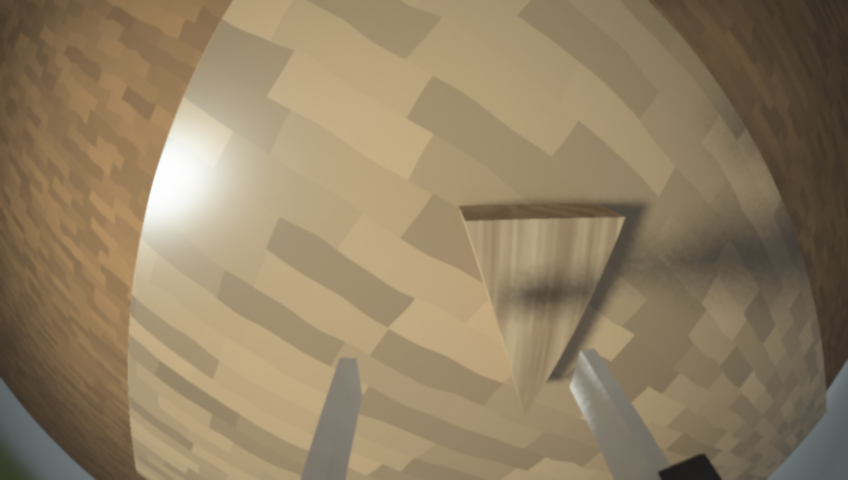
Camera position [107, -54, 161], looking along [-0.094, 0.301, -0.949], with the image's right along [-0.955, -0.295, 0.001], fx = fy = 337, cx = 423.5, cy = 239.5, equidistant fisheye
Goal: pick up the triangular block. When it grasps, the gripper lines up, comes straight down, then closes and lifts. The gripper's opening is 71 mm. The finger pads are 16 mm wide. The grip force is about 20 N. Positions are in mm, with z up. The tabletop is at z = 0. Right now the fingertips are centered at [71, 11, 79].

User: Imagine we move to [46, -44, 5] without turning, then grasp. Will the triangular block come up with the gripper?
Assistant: No

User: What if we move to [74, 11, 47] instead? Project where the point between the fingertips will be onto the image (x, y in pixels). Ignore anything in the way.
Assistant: [453, 320]

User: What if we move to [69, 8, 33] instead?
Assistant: [464, 301]
